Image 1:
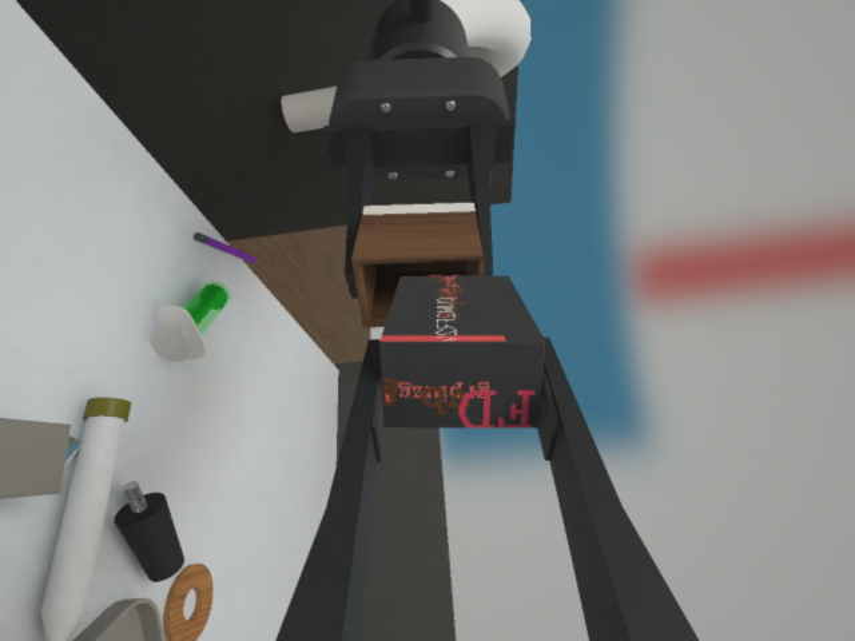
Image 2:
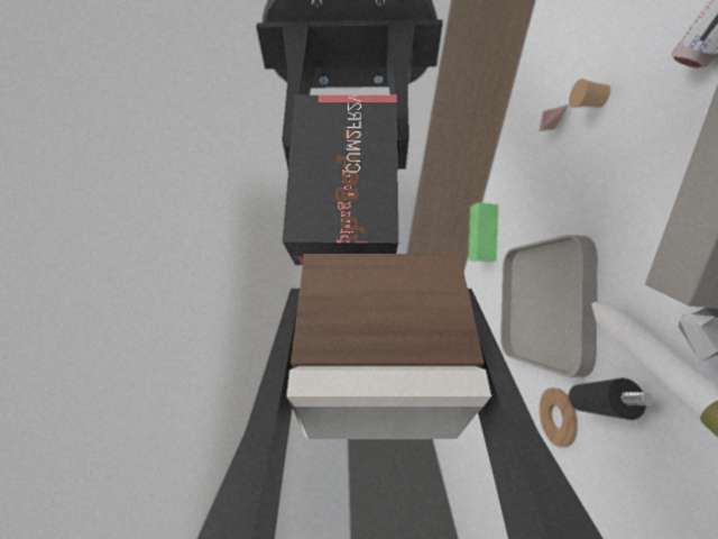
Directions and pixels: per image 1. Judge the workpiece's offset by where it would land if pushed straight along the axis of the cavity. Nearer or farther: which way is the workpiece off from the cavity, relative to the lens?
Nearer
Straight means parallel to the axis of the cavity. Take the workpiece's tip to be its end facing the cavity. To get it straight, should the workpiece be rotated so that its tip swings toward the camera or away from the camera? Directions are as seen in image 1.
Toward the camera
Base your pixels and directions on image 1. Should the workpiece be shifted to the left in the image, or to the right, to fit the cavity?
It should be shifted to the left.
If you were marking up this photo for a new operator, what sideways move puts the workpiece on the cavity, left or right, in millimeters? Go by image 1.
Left, 13.5 mm
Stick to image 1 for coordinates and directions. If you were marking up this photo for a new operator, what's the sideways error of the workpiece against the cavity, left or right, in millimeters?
Right, 13.5 mm
